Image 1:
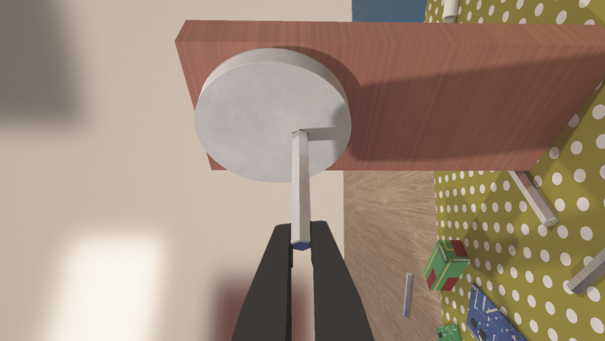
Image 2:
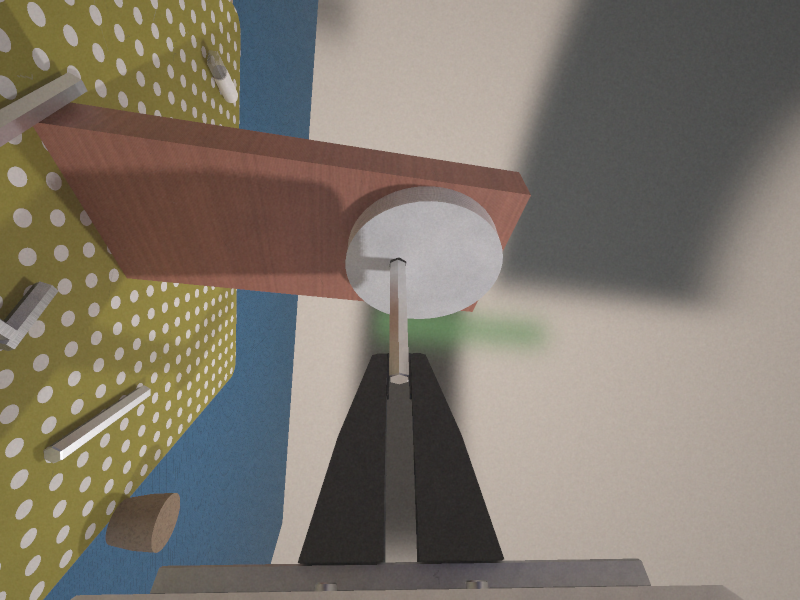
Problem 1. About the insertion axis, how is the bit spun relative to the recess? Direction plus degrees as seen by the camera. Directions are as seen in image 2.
CCW 9.4°
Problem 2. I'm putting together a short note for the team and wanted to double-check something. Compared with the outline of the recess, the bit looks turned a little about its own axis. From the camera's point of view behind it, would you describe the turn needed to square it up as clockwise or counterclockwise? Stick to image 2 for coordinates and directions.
Clockwise
